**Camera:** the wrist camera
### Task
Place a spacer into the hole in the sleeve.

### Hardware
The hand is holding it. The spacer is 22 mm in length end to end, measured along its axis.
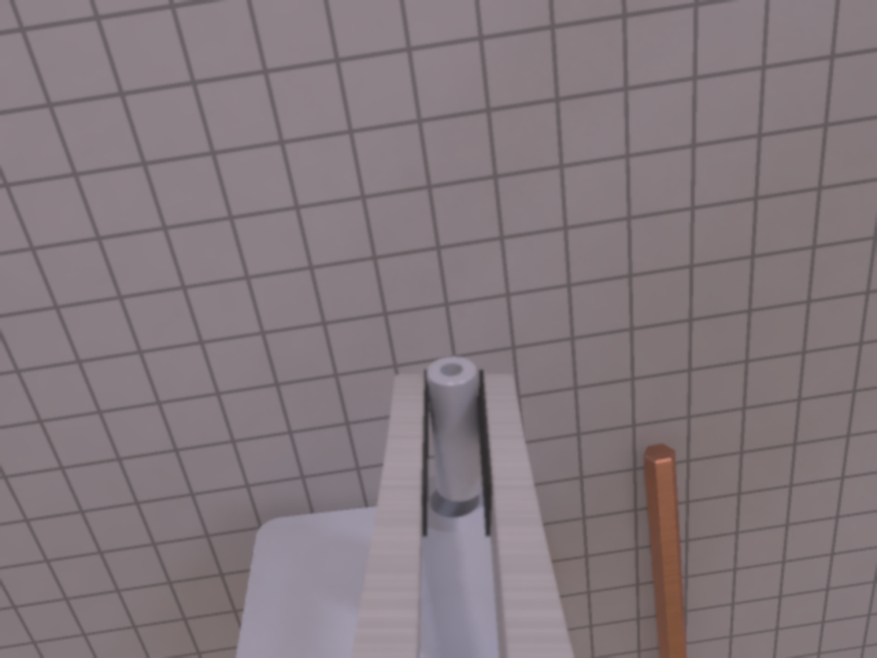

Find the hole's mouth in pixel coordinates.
[454, 500]
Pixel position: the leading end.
[459, 485]
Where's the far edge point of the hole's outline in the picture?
[453, 483]
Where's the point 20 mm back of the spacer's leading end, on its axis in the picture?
[452, 381]
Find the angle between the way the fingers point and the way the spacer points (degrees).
91°
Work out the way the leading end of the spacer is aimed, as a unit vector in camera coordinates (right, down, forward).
[0.07, 0.85, 0.52]
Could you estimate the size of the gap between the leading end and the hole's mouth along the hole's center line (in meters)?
0.005 m
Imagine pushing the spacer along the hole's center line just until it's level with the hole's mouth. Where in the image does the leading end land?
[461, 509]
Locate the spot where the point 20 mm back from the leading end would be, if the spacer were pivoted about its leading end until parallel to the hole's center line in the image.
[450, 378]
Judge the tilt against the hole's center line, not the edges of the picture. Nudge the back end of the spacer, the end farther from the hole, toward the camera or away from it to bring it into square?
Away from it
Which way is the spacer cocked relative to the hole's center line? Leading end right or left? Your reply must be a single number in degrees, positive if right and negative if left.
-1
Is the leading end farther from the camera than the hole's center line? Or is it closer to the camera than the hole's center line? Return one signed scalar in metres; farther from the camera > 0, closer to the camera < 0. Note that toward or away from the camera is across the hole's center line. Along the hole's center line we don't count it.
-0.002
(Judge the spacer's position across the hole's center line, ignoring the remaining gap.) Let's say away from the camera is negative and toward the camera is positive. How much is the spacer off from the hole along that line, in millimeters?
+2 mm
